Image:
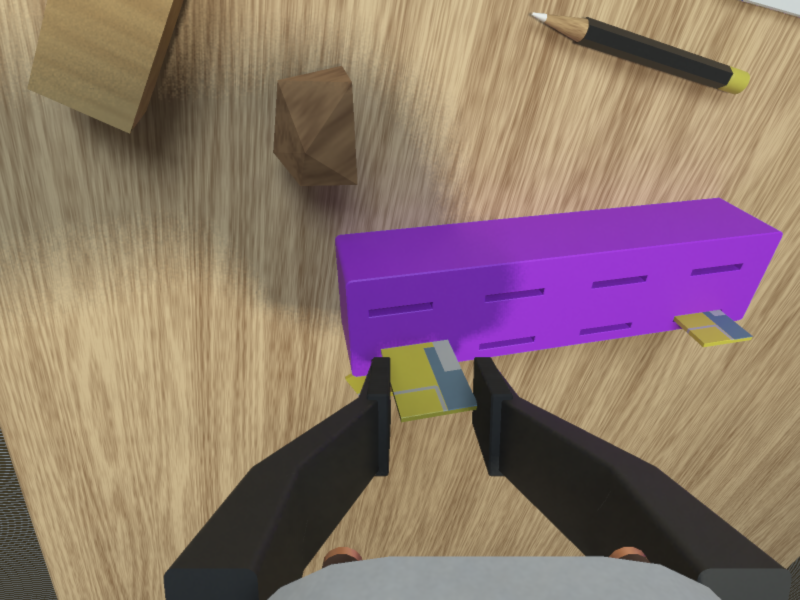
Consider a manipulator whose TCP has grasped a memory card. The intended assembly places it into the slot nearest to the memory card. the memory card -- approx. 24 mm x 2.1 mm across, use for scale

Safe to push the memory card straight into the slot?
Yes. It's lined up and straight, so slide it straight in.
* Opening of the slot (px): (401,309)
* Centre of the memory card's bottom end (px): (414,346)
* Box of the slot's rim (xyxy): [368, 302, 433, 317]
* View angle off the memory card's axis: 42.4°
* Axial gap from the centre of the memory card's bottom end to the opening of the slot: 22 mm
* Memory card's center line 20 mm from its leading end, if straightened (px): (429,386)
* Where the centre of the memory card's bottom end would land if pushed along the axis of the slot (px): (401,310)
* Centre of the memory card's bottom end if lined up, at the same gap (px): (414,346)
